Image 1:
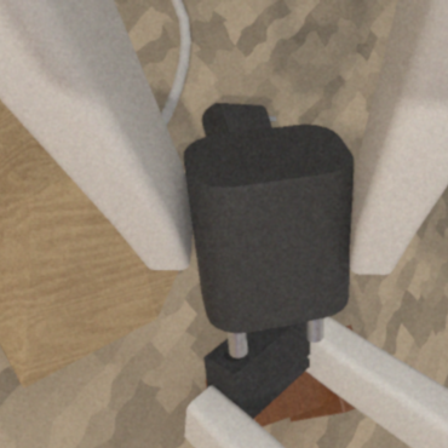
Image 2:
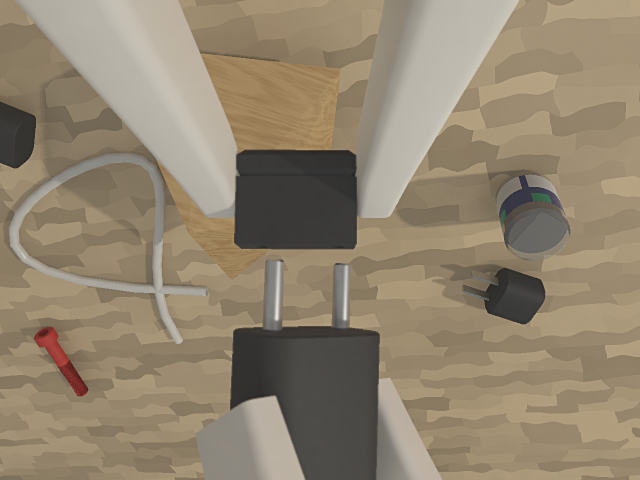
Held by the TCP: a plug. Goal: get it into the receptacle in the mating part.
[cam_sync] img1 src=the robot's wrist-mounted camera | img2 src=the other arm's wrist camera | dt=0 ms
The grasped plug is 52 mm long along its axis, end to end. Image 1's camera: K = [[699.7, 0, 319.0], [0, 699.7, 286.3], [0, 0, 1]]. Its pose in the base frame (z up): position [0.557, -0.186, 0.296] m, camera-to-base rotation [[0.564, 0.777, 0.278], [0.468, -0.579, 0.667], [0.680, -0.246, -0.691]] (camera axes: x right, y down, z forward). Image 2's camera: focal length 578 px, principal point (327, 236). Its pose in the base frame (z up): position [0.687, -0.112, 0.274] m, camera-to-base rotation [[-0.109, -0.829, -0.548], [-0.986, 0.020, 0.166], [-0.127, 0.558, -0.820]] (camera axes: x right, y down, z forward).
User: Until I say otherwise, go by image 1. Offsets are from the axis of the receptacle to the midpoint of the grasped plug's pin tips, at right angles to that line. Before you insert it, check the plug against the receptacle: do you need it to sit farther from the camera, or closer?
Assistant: Farther

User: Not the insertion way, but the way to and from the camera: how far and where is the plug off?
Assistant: 8.8 mm too close to the camera

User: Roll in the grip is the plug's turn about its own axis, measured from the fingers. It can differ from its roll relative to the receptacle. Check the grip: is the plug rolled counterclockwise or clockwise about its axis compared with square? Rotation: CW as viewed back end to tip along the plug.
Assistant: Counterclockwise

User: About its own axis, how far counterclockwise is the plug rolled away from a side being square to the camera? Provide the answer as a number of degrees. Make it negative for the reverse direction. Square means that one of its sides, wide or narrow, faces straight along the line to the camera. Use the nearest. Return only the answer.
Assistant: 11.5

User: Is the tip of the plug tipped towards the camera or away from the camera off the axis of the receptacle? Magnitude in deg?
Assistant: 3.3° towards

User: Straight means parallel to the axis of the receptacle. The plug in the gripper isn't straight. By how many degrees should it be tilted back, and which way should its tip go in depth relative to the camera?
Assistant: 3.3°, tip away from the camera

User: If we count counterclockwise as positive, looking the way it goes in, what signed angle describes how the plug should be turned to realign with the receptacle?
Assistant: 35.8°

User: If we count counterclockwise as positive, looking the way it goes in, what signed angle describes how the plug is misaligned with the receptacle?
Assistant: -35.8°
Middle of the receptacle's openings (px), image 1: (259, 332)
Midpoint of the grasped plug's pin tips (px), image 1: (277, 345)
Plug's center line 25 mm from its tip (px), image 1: (273, 262)
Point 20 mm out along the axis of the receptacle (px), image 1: (256, 273)
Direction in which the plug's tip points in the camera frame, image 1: [0.00, 0.78, 0.62]
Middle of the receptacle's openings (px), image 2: (296, 247)
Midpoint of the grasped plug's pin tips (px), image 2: (310, 261)
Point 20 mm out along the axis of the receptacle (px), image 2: (295, 328)
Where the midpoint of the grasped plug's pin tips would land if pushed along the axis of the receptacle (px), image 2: (310, 242)
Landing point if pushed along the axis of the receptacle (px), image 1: (277, 357)
